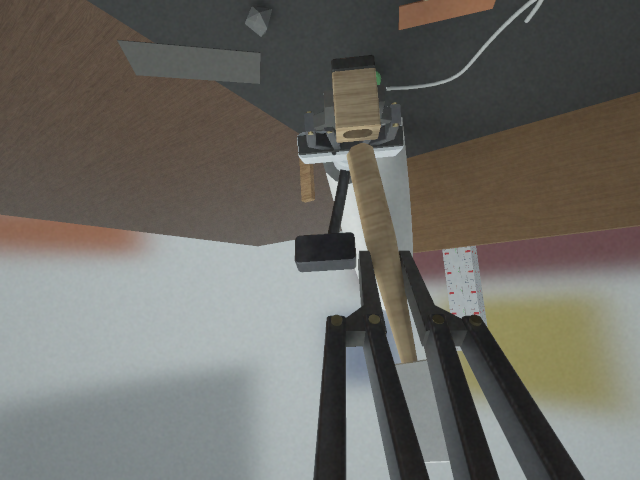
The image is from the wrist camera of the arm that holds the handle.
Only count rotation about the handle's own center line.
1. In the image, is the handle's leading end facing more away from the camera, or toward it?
Away
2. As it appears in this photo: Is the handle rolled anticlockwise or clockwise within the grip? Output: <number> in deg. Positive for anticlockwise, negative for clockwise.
+24
